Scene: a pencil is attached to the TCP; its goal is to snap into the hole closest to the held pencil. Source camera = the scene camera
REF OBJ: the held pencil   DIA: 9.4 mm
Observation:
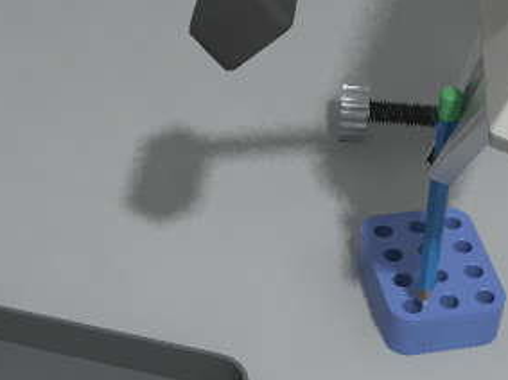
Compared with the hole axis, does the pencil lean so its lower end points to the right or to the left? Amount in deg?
1 deg right
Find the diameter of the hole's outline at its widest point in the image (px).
20
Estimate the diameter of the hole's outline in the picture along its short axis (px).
14
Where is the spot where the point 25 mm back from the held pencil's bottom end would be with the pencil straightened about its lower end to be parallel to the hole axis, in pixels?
x=430, y=267
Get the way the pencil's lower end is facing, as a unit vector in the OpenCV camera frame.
[-0.02, 0.65, 0.76]
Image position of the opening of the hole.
x=412, y=305
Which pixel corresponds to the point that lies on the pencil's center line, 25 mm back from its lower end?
x=428, y=267
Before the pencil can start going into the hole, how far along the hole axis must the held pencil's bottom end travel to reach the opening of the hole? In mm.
2 mm
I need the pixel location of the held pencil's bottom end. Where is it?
x=424, y=303
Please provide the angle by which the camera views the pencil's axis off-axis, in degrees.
46
